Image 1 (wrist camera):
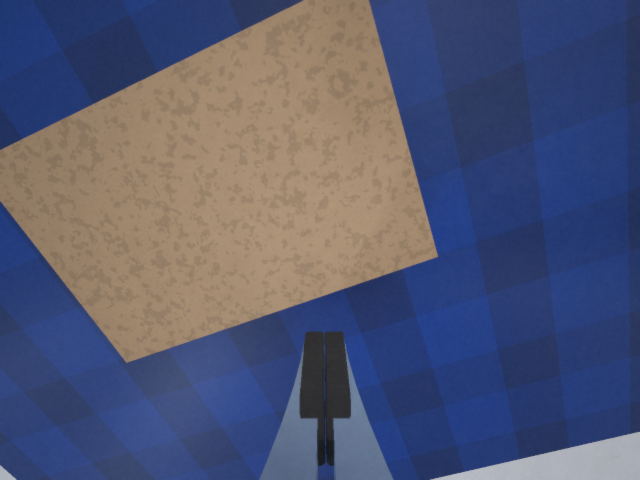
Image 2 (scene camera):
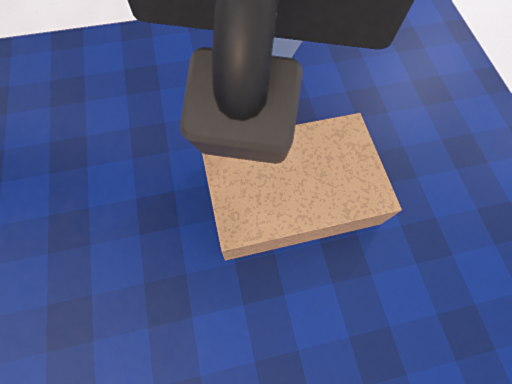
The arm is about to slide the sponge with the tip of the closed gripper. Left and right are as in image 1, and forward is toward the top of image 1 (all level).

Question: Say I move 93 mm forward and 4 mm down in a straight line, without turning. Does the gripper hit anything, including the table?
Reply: Yes
